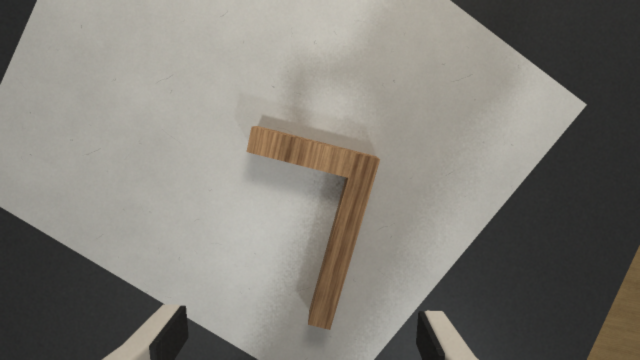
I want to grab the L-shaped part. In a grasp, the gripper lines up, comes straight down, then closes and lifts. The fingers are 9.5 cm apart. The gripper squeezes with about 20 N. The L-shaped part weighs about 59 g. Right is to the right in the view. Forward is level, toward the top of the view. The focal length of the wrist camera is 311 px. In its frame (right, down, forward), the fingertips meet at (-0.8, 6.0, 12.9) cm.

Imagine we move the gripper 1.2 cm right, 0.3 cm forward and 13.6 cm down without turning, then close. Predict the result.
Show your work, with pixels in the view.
Open fingertips: (273, 215) and (386, 217)
Their height above the table: 1.0 cm
Way in: clear.
The fingers overlap it by 1.0 cm from their tips.
Width at the pads: 2.2 cm
Once gripped, the pads press on it head-on.
Weight: about 59 g
Center of mass: (328, 211), 1.8 cm horizontally from the middle of where it's gripped
The pads can hold that.
Answer: It's held firmly, and lifts cleanly.
